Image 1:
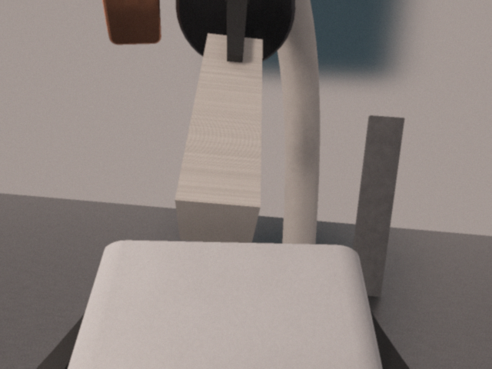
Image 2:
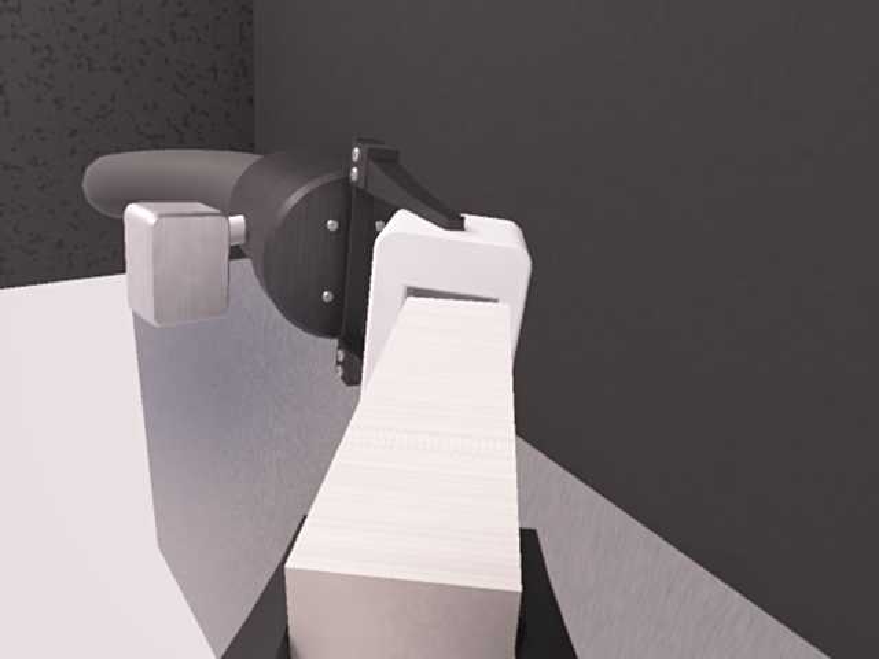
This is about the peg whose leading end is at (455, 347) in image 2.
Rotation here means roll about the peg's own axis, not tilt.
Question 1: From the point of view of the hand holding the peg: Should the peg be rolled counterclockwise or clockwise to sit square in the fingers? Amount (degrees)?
0°

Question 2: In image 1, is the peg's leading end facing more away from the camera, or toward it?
toward

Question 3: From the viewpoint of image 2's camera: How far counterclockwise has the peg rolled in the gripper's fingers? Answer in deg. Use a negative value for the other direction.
0
